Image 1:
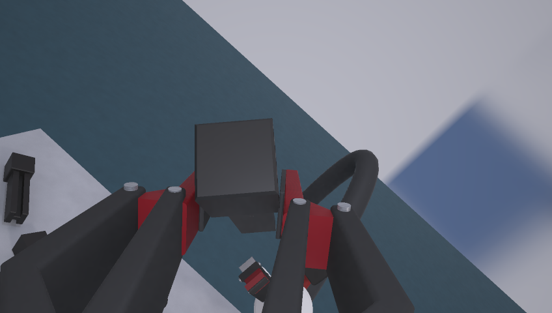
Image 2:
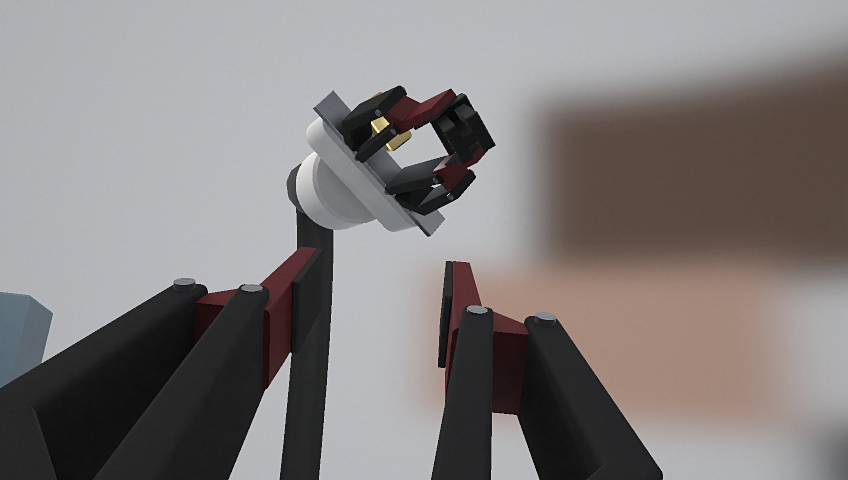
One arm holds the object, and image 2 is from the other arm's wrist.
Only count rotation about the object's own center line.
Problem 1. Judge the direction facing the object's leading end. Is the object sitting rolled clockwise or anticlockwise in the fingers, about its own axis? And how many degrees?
Clockwise, 10°
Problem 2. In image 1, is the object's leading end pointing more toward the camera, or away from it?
Away
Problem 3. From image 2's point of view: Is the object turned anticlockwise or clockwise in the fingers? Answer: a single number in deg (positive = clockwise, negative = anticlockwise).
10
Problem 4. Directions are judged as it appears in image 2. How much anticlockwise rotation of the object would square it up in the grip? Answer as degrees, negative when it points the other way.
10
